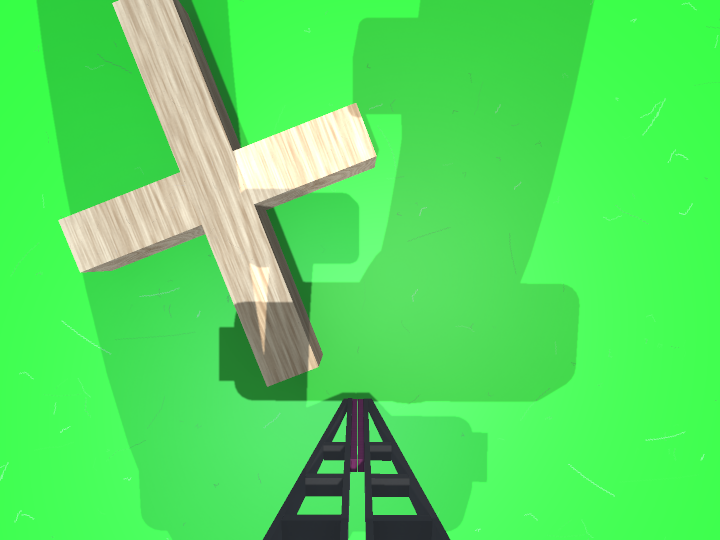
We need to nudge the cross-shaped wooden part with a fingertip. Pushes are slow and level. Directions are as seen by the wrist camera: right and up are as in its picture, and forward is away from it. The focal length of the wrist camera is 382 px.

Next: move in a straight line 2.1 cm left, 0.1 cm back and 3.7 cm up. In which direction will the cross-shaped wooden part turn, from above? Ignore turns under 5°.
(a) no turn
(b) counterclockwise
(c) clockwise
a
